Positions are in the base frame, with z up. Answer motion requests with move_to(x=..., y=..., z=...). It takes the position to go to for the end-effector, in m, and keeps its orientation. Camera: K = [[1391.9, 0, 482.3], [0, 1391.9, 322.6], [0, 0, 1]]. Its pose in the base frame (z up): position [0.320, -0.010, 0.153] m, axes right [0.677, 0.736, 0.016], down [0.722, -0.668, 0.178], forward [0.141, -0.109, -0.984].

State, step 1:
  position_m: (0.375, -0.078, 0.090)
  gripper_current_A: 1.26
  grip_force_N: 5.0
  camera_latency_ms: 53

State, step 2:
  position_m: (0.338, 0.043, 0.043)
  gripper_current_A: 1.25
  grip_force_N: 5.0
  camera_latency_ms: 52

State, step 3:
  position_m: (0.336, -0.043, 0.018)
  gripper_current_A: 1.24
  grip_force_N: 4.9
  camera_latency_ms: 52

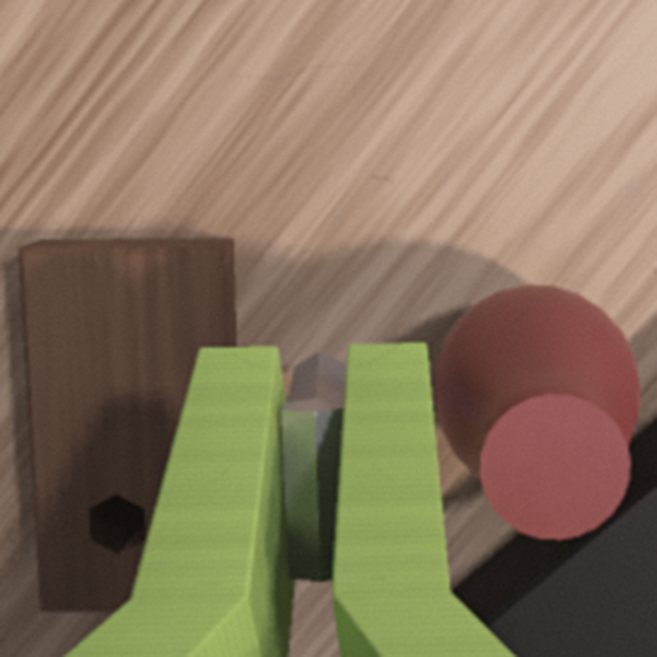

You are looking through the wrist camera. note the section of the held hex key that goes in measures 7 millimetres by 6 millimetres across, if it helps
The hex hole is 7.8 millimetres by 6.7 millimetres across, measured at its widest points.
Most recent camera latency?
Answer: 52 ms
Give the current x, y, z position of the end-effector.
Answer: (0.336, -0.043, 0.018)
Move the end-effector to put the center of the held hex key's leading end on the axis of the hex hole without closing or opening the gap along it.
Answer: move_to(x=0.332, y=-0.074, z=0.018)
